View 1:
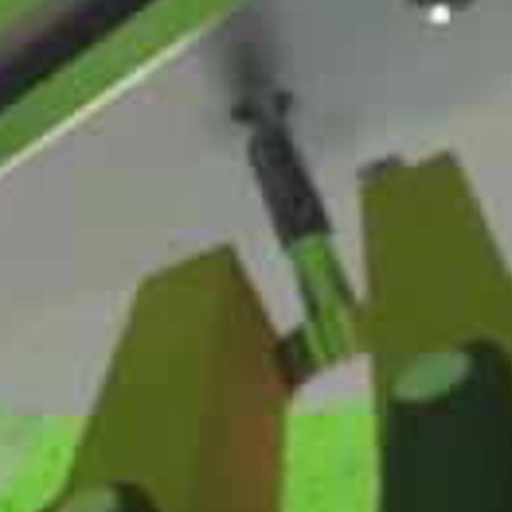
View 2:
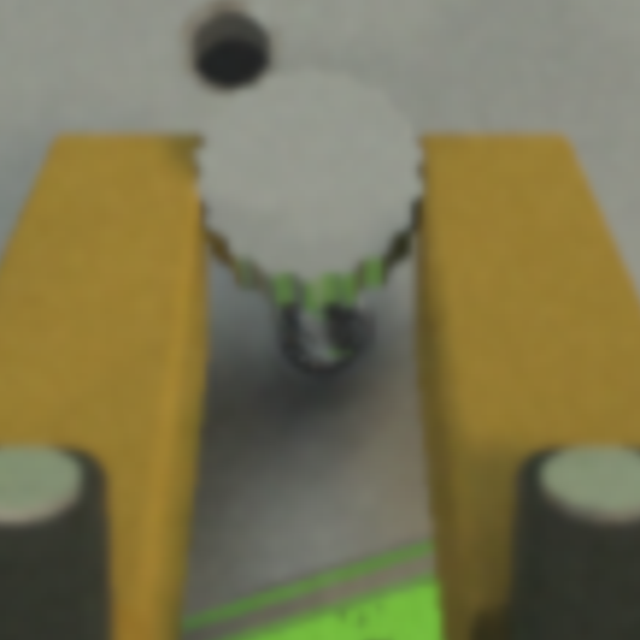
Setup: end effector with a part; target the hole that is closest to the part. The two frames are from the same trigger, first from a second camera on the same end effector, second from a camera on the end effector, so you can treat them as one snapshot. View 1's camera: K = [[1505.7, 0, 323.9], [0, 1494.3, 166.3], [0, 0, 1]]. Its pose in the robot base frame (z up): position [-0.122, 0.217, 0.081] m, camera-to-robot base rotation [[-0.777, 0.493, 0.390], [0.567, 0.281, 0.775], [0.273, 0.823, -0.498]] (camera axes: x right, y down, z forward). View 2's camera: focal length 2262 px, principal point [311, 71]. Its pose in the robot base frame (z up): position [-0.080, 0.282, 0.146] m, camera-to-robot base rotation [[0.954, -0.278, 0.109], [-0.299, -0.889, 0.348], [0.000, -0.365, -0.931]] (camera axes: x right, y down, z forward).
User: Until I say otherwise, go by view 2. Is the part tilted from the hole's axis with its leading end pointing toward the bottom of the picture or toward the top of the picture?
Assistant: Down
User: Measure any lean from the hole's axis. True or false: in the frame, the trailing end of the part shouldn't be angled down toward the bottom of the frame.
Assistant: False
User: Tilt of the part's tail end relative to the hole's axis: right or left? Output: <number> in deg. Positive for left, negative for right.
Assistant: +2
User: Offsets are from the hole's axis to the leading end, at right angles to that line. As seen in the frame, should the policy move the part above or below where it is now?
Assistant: Above
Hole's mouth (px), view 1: [263, 113]
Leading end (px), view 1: [269, 136]
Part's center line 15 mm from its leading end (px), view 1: [324, 283]
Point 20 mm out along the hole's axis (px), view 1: [324, 307]
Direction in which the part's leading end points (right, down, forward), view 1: [-0.32, -0.84, 0.43]
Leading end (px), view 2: [321, 327]
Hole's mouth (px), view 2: [321, 329]
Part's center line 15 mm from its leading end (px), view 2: [314, 235]
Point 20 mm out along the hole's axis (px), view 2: [323, 233]
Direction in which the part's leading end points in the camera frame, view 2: [0.03, 0.44, 0.90]
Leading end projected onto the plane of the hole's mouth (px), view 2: [321, 339]
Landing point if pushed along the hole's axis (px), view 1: [261, 110]
